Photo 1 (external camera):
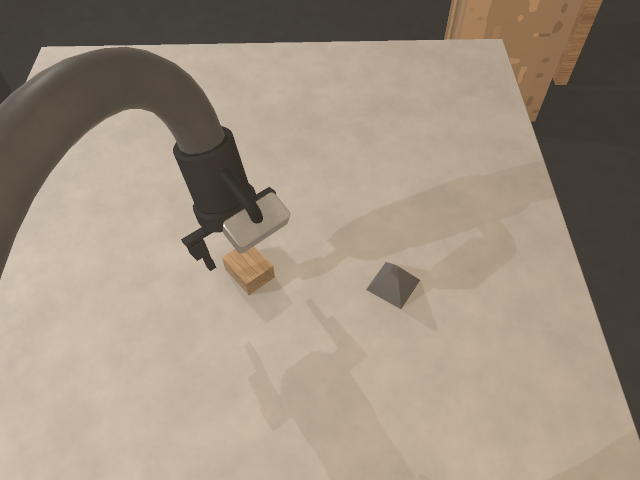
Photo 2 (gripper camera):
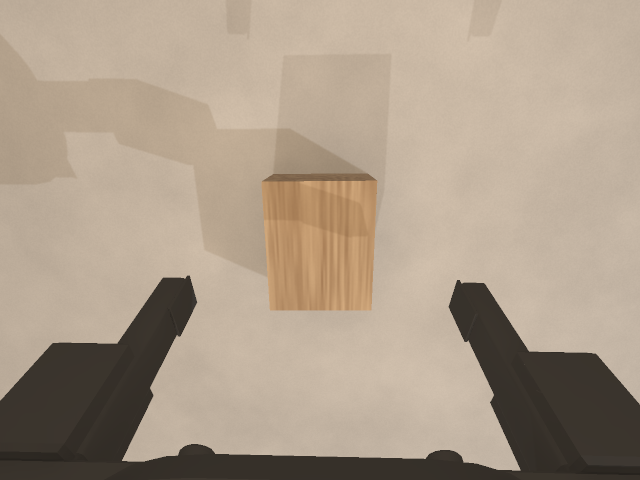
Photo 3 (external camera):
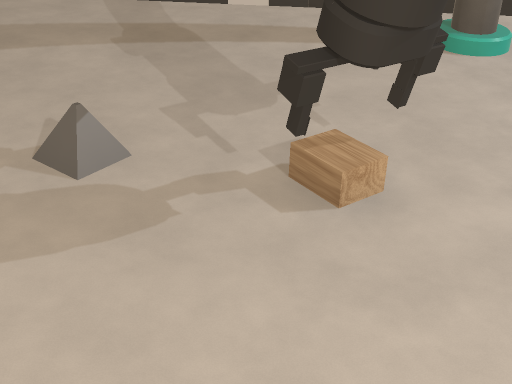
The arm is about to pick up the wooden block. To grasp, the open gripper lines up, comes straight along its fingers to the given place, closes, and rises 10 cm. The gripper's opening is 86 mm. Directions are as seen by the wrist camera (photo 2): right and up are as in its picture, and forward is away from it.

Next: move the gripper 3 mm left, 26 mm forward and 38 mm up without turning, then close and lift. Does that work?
Yes
